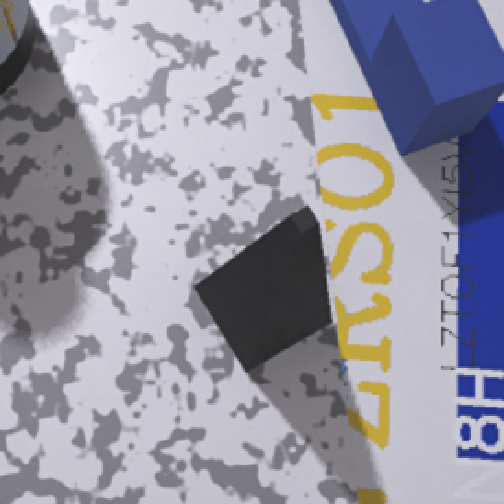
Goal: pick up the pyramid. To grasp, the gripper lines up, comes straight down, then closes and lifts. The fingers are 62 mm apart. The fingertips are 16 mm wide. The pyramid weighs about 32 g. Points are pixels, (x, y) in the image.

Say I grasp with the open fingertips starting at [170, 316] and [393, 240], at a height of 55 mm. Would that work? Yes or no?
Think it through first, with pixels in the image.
Way in: clear.
The fingers overlap it by 26 mm from their tips.
Width at the pads: 15 mm
Once gripped, the pads press on it about 10° from head-on.
Weight: about 32 g
Center of mass: [271, 285], 3 mm horizontally from the middle of where it's gripped
The pads can hold that.
Answer: Yes
